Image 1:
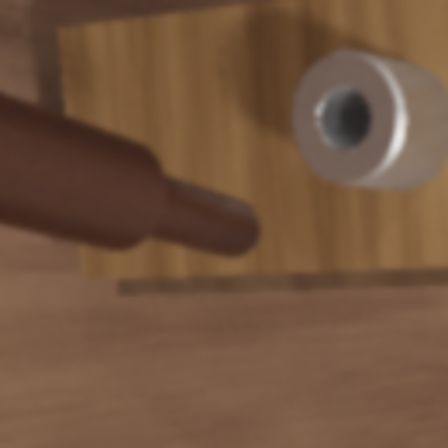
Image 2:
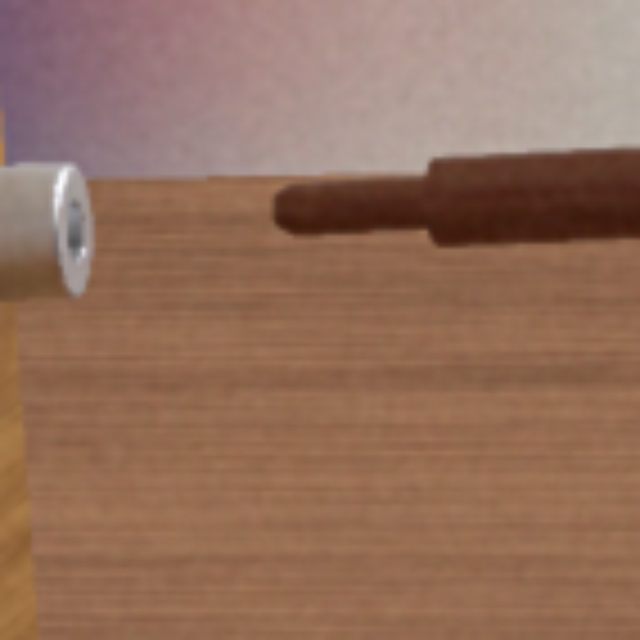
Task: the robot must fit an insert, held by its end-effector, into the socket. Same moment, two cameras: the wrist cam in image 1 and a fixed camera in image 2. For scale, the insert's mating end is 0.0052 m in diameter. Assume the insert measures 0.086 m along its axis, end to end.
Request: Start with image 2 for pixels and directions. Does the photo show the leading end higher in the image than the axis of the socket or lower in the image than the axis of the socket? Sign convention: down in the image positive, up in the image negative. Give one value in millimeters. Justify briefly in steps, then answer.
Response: Leading end at (279, 210), socket at (75, 232)
Gap along the axis ≈ 17.2 mm
Pushed straight in, it lands at (104, 214)
Its miss has a component of 17.3 px up in the image
Scale that way ≈ 10.52 px/mm
Offset = 17.3 / 10.52 = 1.6 mm
Final answer: -1.6
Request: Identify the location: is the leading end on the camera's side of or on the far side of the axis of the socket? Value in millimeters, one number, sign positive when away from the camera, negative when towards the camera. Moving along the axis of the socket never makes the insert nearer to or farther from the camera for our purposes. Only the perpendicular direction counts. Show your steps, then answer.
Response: Image 2: leading end at (279, 210), socket at (75, 232)
Image 1: leading end at (243, 231), socket at (344, 118)
Let g be the gap along the axis, d the offset away from image 2's camera, and s the offset downward in image 2
s ≈ -1.6 mm
In image 2 it looks 19.5 mm out along the axis: 0.96 g + 0.27 d = 19.5
In image 1 it looks 10.7 mm across the axis (down is positive): 1.0 d + 0.02 s = 10.7
Solving: g = 17.3 mm, d = 10.7 mm
Final answer: 10.7
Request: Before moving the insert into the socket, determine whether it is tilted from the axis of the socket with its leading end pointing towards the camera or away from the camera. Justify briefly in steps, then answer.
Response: If it were straight, the insert would be seen about 77° from end-on
It's seen about 67° from end-on
Its back end leans 77 - 67 = 10° towards the camera, so its leading end points away from the camera
Final answer: away
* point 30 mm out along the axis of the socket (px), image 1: (131, 88)
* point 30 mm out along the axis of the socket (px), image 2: (388, 225)
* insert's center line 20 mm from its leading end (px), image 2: (476, 200)
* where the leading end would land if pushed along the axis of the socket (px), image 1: (350, 232)
